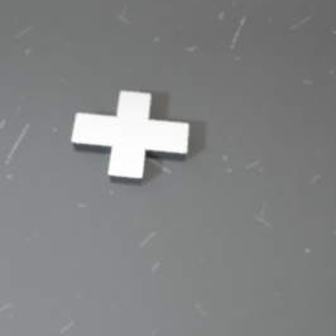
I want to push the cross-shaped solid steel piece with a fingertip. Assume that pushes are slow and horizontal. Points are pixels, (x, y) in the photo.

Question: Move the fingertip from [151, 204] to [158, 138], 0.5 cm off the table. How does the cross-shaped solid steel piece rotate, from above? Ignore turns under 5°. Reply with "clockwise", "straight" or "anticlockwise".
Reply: anticlockwise
